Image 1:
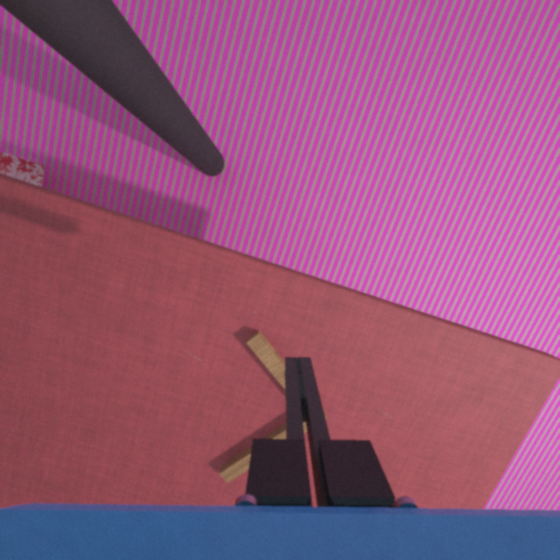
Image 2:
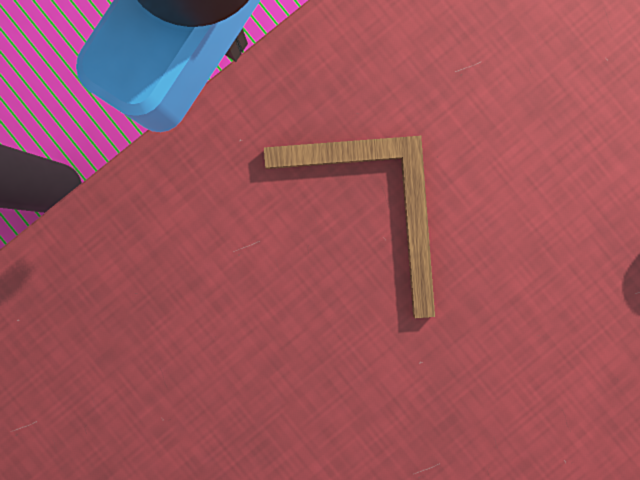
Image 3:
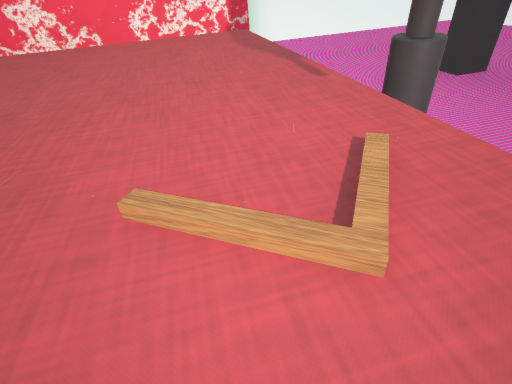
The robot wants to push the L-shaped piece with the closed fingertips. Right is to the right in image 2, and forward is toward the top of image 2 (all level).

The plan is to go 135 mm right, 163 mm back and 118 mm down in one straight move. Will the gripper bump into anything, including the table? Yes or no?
No
